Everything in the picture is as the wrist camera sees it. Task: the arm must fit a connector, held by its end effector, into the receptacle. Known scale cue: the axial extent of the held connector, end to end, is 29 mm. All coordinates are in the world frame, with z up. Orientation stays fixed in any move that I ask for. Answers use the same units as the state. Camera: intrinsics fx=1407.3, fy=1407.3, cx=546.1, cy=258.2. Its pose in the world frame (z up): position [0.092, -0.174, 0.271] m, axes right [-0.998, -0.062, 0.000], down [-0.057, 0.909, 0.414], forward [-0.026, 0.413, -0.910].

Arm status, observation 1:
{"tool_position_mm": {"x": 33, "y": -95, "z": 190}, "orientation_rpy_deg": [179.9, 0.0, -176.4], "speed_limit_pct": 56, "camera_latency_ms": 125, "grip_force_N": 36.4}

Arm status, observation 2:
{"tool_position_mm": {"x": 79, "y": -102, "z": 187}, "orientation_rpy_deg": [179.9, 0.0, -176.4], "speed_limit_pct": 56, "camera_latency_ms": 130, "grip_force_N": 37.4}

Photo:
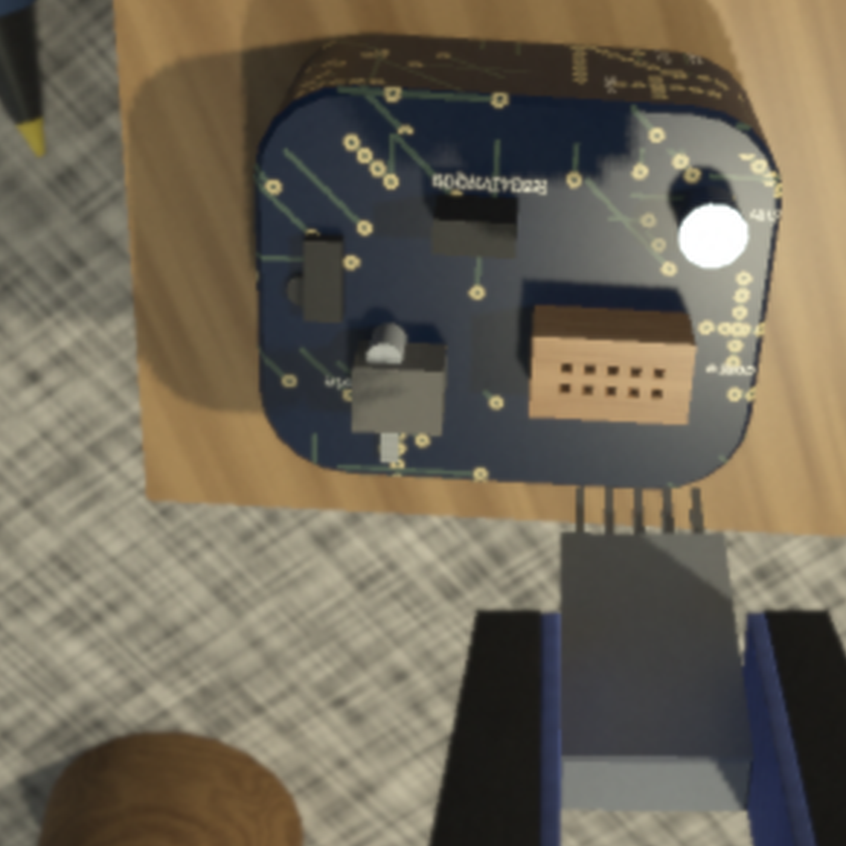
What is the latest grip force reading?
37.4 N
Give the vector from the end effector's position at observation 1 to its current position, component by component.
{"x": 46, "y": -7, "z": -3}
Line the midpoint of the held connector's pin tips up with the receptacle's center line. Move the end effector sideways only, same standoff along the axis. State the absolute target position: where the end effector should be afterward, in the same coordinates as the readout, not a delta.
{"x": 80, "y": -97, "z": 187}
